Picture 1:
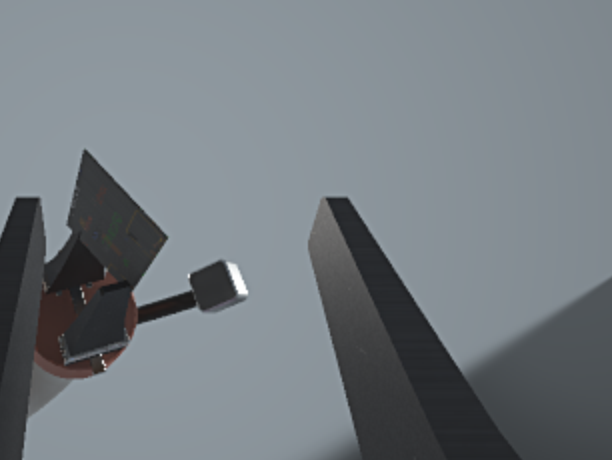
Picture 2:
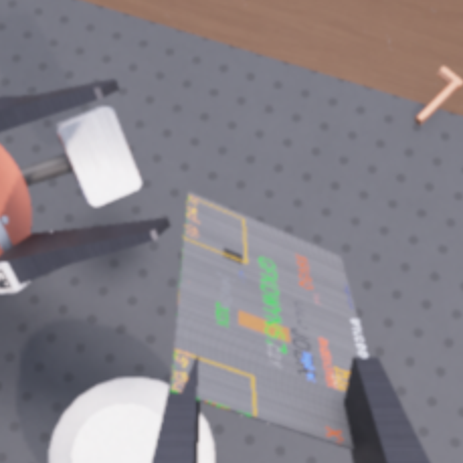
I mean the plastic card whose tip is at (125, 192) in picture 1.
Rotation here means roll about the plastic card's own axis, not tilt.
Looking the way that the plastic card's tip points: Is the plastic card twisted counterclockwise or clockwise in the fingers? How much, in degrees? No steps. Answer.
Clockwise, 25°

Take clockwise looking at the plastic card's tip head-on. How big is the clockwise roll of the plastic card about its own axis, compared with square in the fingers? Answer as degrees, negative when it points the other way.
-25
